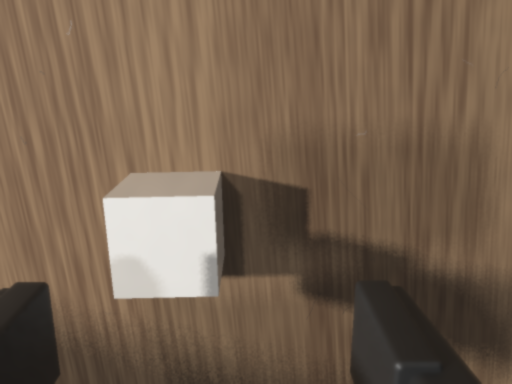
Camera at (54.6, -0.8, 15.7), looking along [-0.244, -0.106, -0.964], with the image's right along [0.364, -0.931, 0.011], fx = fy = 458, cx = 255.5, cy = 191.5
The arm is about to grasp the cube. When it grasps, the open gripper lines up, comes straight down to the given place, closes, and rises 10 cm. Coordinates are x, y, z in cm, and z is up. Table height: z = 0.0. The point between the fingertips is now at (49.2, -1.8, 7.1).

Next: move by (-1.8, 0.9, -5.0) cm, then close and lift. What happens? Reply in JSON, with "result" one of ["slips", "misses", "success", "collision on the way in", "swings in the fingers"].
{"result": "success"}

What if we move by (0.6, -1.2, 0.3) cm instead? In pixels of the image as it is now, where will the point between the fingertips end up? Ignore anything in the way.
(268, 332)

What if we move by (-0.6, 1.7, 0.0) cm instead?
(119, 325)

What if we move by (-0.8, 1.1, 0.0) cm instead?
(143, 343)

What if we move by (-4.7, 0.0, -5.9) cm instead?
(176, 345)
